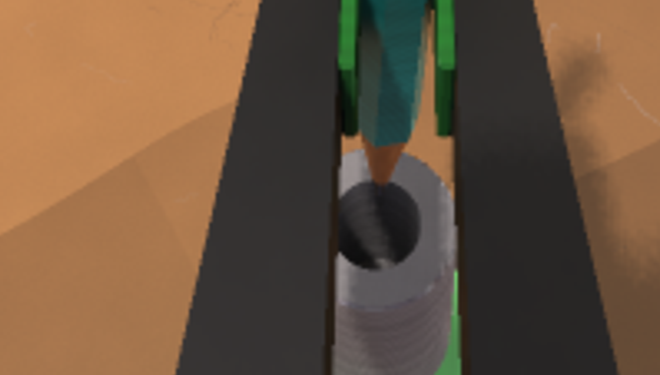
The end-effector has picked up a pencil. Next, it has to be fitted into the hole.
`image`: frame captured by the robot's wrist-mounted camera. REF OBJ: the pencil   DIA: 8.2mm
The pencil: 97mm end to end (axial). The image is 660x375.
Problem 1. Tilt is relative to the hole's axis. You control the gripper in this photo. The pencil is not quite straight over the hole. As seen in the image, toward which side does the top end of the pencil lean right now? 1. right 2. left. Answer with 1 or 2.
1
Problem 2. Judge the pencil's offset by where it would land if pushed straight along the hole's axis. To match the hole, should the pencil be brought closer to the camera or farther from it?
Closer
